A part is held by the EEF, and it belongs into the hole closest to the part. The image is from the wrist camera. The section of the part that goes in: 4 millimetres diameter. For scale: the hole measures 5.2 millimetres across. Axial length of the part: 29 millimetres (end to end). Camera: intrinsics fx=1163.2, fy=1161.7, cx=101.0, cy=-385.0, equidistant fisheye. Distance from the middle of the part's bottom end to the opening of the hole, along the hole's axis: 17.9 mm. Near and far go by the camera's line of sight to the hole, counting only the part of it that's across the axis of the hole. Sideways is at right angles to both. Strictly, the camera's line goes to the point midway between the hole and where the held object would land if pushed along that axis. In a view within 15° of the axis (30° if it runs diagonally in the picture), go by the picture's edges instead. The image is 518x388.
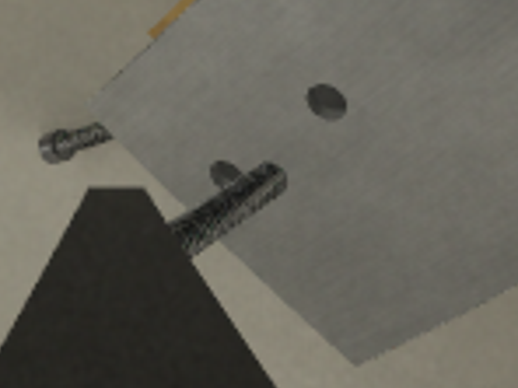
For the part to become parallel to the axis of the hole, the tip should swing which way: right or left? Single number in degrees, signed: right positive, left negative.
-9

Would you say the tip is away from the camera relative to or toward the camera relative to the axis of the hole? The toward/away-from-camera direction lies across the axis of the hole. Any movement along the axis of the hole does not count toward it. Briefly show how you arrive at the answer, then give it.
Tip at (271, 179), hole at (326, 102)
Gap along the axis ≈ 17.9 mm
Pushed straight in, it lands at (340, 87)
Its miss has a component of 20.5 px toward the camera
Scale that way ≈ 6.47 px/mm
Offset = 20.5 / 6.47 = 3.2 mm
Answer: Toward

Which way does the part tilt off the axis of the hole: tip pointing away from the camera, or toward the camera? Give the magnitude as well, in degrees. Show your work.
Tip at (271, 179)
10 mm back along its center line: (225, 210)
If it were straight, that would be at (225, 237)
The difference has a component of 18.3 px toward the camera
At about 6.62 px/mm, that's 18.3 / 6.62 = 2.8 mm
Its tail end leans asin(2.8 / 10) = 16° that way, so its tip points away from the camera
Answer: Away, 16°
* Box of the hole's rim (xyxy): [306, 84, 347, 120]
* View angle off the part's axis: 32°
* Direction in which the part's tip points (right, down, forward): [0.56, 0.11, 0.82]
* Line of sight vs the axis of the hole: 42°
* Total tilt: 19°
